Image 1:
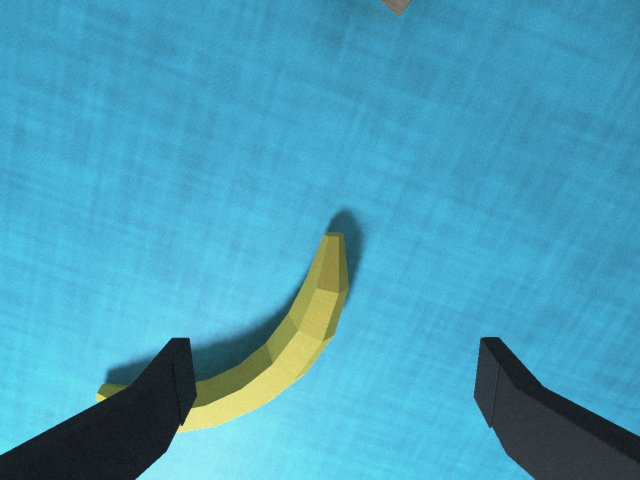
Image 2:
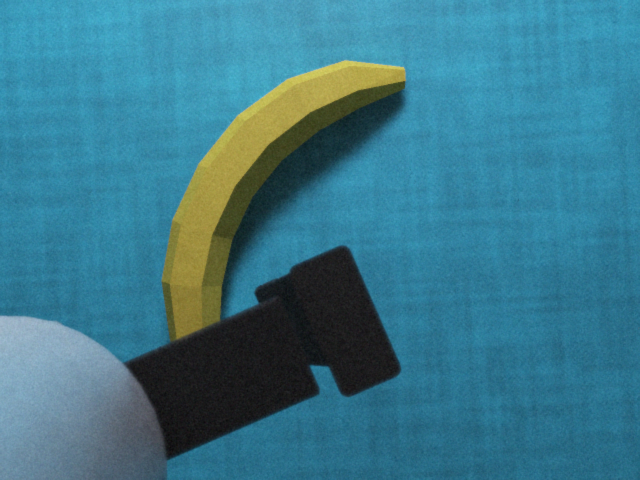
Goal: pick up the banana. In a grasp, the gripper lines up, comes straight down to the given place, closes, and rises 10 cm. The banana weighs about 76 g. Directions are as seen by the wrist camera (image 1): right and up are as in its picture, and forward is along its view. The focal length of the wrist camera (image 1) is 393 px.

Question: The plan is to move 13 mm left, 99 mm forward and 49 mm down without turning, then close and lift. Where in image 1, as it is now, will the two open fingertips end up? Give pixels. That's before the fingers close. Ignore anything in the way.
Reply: (224, 395) and (388, 395)

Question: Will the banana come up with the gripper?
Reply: No.
